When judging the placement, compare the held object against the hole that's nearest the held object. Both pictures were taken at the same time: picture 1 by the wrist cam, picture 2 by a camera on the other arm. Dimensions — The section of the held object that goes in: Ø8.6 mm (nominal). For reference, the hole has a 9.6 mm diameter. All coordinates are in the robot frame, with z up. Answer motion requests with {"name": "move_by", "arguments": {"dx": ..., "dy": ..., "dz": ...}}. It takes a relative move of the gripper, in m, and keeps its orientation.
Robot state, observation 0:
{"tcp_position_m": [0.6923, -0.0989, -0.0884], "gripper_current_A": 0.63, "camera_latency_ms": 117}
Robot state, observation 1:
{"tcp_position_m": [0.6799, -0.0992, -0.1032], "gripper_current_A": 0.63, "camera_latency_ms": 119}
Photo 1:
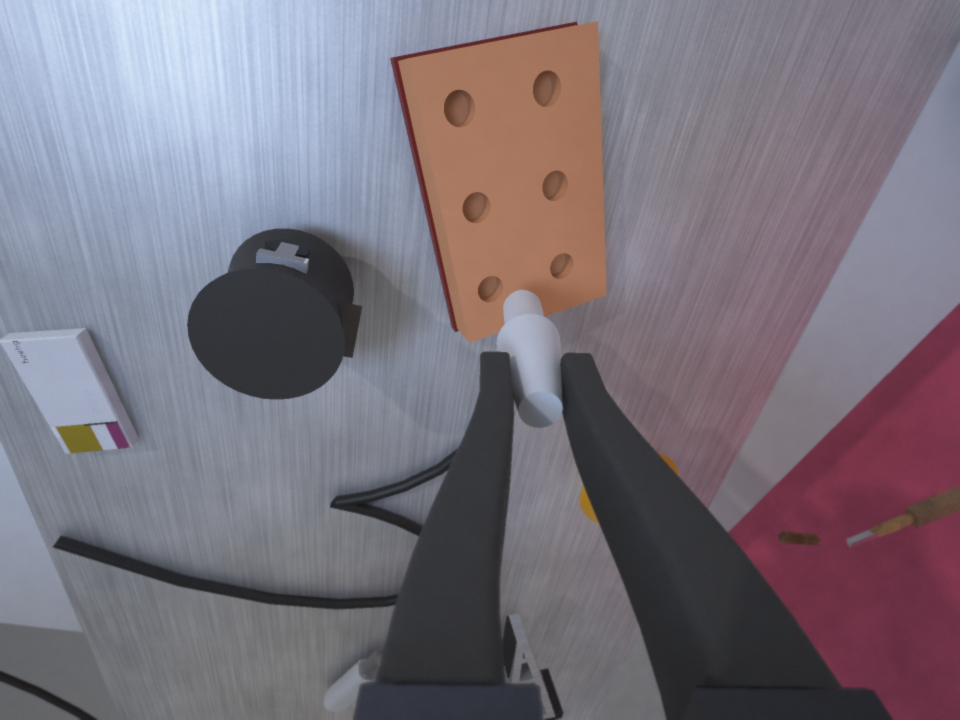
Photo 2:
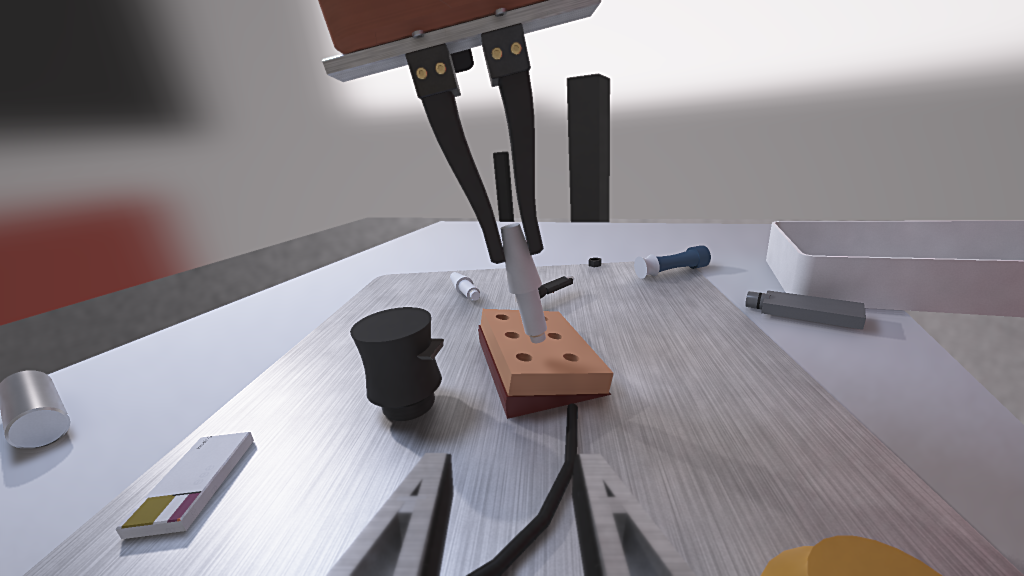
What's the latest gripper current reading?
0.63 A

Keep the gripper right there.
{"name": "move_by", "arguments": {"dx": 0.0000, "dy": 0.0000, "dz": 0.0000}}
